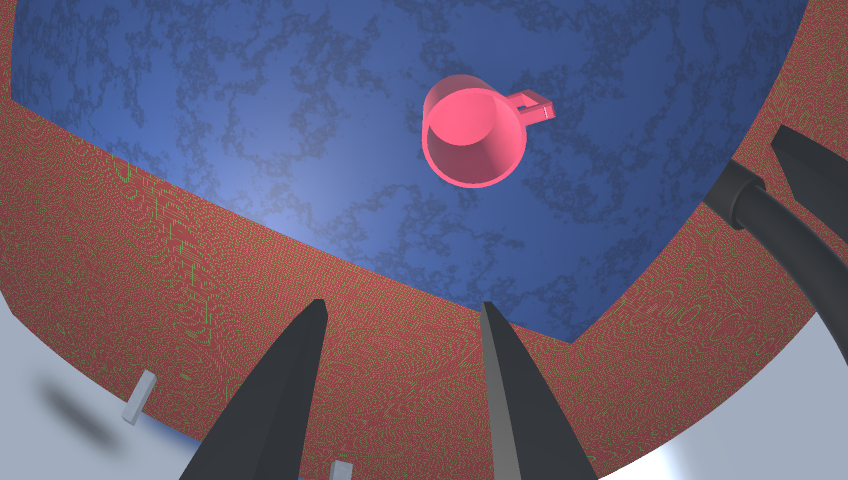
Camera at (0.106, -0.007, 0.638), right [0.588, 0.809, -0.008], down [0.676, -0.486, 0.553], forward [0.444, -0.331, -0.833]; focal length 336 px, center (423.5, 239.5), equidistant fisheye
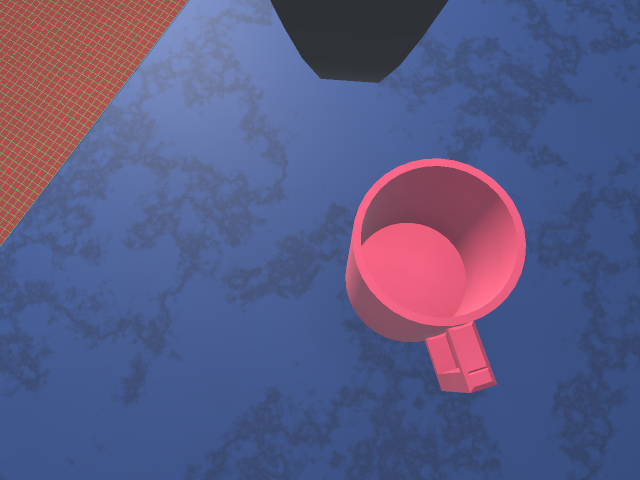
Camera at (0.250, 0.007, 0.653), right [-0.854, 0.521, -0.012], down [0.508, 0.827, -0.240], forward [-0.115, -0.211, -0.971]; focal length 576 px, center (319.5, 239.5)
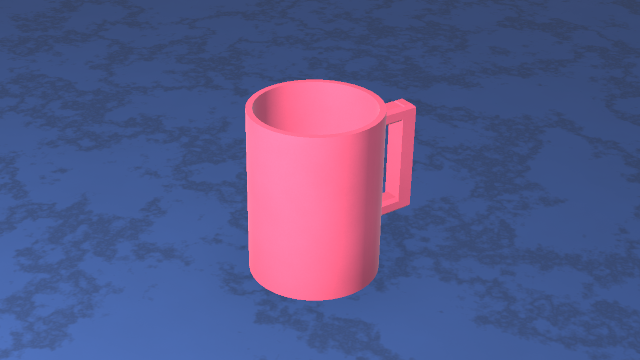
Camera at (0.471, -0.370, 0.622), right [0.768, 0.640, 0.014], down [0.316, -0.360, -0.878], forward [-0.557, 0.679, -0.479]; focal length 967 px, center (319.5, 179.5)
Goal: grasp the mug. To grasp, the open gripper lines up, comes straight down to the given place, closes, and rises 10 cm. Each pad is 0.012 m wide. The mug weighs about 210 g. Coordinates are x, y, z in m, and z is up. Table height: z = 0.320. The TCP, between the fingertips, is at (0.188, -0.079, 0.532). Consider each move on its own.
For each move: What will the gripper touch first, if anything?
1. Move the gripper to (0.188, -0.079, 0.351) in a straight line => The mug
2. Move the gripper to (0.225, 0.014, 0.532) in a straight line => Nothing
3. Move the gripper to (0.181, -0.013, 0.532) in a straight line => Nothing
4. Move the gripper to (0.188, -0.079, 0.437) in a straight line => Nothing
